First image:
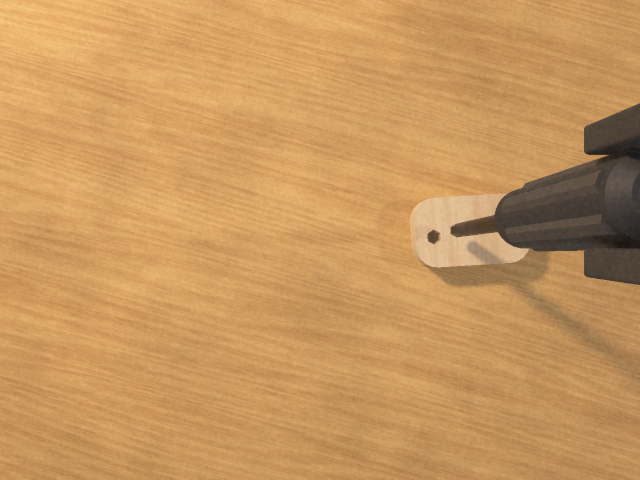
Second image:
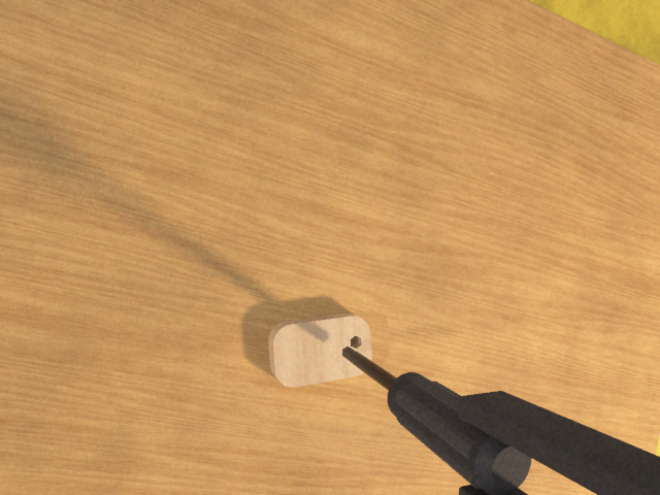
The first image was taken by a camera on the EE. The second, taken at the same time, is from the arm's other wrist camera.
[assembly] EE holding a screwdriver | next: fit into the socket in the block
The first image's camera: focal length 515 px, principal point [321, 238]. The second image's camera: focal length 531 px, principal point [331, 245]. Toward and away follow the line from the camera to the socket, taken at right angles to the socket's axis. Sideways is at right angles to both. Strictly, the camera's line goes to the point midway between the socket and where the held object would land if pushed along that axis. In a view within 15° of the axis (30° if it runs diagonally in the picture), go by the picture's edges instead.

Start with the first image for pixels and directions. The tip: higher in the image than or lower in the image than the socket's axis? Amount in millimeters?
3 mm higher
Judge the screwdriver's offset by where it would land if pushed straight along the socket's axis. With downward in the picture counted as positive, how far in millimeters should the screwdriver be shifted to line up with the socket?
+3 mm
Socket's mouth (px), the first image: [434, 237]
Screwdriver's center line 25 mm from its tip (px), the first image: [476, 227]
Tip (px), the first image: [456, 230]
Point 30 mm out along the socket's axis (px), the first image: [452, 236]
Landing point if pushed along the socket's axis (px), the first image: [451, 230]
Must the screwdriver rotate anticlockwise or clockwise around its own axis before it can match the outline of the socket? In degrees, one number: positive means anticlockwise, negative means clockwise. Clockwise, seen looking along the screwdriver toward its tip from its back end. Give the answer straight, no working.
3.5
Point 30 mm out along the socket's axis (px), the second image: [381, 354]
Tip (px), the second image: [347, 351]
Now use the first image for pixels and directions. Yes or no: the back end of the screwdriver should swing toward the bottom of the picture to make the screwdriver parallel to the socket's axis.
Yes
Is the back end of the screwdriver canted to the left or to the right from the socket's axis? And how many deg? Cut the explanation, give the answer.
1.5° right
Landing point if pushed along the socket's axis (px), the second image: [341, 348]
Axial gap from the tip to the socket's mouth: 7 mm
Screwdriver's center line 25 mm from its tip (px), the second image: [366, 365]
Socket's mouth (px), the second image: [355, 342]
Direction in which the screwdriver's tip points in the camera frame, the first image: [-0.03, 0.04, 1.00]
